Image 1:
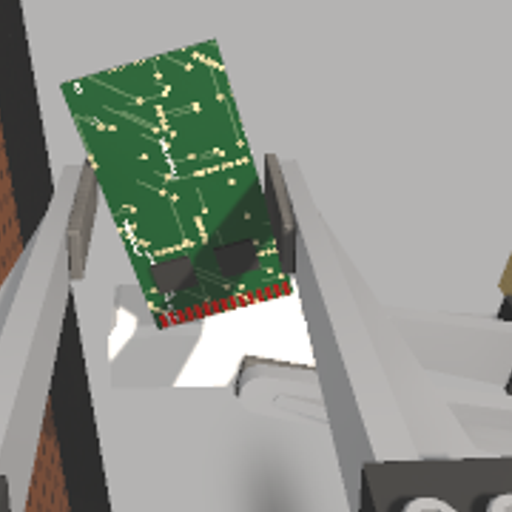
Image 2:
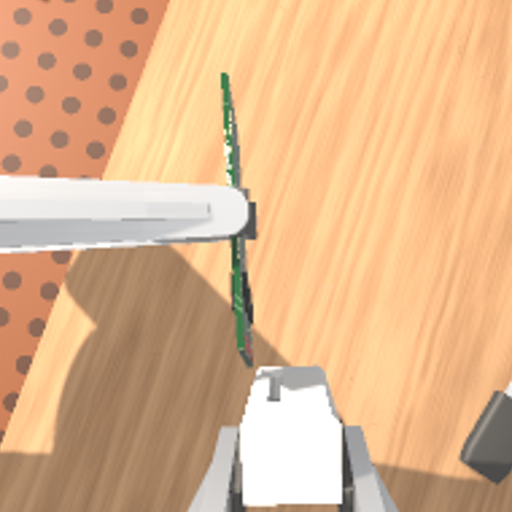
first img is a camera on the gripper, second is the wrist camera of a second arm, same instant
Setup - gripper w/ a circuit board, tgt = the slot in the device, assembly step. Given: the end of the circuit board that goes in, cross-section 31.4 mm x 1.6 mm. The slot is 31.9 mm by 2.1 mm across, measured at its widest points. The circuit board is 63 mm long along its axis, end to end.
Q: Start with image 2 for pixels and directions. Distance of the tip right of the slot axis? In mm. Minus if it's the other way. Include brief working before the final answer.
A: Tip at (246, 359), slot at (275, 386)
Gap along the axis ≈ 5.7 mm
Pushed straight in, it lands at (246, 384)
Its miss has a component of 29.3 px left
Scale that way ≈ 4.46 px/mm
Offset = 29.3 / 4.46 = 6.6 mm
Final answer: -6.6

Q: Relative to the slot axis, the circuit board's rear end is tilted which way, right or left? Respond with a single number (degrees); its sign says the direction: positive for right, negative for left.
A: -3

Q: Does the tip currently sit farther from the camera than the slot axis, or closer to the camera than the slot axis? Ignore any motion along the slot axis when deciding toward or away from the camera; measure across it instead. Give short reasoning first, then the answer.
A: Image 2: tip at (246, 359), slot at (275, 386)
Image 1: tip at (225, 310), slot at (236, 310)
Let g be the gap along the axis, d the offset away from image 2's camera, and s the offset to the right in image 2
s ≈ -6.6 mm
In image 2 it looks 6.2 mm out along the axis: 0.98 g + 0.19 d = 6.2
In image 1 it looks -2.4 mm across the axis (right is positive): -0.99 d - 0.12 s = -2.4
Solving: g = 5.7 mm, d = 3.2 mm
Final answer: Farther

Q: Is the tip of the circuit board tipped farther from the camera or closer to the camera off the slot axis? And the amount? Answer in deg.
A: 16° closer
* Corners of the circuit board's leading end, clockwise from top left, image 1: (158, 325), (293, 289), (294, 294), (158, 330)
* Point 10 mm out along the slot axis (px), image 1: (236, 274)
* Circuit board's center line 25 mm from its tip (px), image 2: (239, 253)
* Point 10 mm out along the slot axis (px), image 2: (275, 341)
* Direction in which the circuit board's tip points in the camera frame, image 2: [0.08, 0.97, -0.23]
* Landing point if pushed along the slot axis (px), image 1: (225, 331)

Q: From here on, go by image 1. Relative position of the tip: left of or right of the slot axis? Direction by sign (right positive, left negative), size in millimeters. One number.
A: -2.4
